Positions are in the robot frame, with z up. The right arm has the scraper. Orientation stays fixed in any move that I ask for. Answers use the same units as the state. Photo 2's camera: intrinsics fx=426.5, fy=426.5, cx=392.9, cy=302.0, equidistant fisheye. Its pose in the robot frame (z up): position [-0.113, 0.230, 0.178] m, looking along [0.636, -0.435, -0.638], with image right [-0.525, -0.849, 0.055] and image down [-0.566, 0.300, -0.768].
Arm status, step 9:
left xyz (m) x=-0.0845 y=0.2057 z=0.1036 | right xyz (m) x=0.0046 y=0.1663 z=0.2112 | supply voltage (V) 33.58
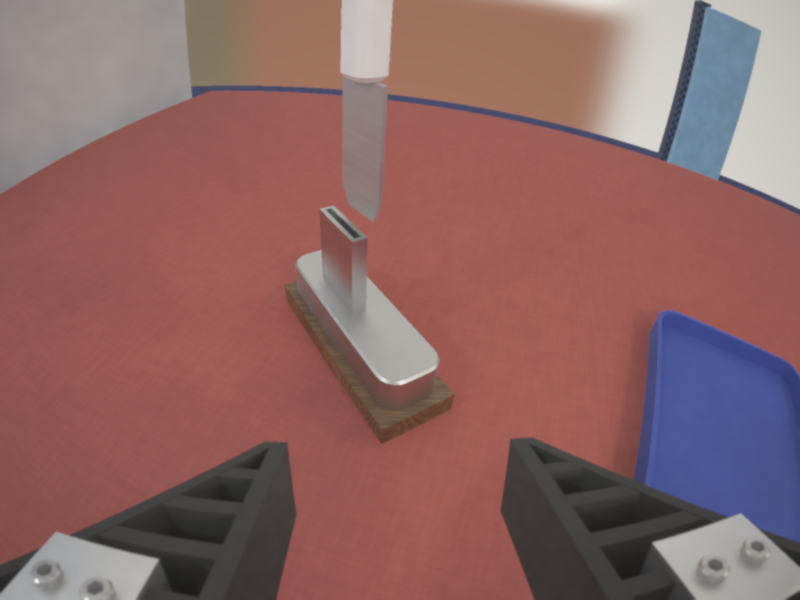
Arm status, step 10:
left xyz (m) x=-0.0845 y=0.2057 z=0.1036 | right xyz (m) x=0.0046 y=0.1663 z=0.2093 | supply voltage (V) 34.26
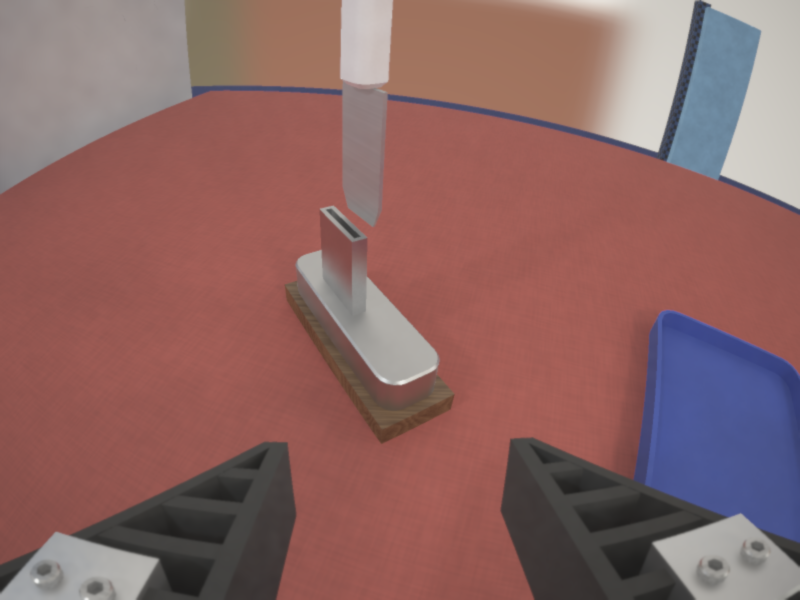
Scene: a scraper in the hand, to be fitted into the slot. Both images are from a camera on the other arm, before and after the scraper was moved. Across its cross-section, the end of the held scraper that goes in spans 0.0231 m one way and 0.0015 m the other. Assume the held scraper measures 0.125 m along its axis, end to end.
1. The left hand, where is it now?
x=-0.0845 y=0.2057 z=0.1036

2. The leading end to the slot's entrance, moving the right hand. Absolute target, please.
x=0.0047 y=0.1739 z=0.2088
